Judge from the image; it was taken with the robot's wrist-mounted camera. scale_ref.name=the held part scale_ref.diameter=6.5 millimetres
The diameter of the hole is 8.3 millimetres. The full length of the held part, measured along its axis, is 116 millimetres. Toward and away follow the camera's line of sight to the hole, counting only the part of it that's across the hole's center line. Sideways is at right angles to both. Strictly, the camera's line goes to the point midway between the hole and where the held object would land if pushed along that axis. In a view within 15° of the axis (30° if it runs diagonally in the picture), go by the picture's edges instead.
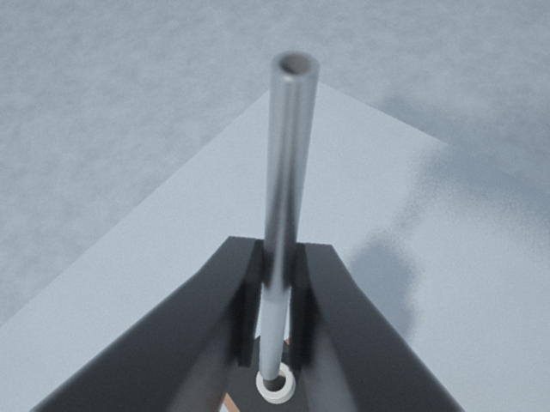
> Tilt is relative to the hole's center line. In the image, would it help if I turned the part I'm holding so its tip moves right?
Yes

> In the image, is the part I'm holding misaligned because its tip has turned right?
No

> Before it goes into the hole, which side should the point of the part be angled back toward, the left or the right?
It should be angled back toward the right.

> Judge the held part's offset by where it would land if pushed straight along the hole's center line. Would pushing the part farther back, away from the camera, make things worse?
No

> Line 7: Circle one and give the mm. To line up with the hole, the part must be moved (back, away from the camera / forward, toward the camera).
Back, away from the camera, 2 mm

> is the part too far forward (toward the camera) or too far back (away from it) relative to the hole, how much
too far forward, 2 mm
